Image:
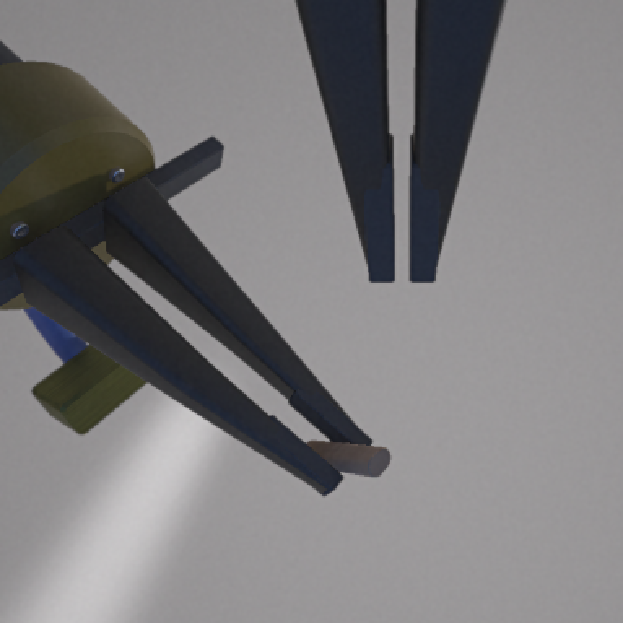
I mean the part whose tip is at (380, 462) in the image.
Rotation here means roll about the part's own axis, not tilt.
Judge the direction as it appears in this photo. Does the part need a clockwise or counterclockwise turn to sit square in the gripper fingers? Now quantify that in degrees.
Counterclockwise, 4.3°
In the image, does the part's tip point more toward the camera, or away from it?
Toward
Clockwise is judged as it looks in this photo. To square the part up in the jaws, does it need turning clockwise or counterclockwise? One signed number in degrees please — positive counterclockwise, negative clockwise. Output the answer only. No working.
4.3
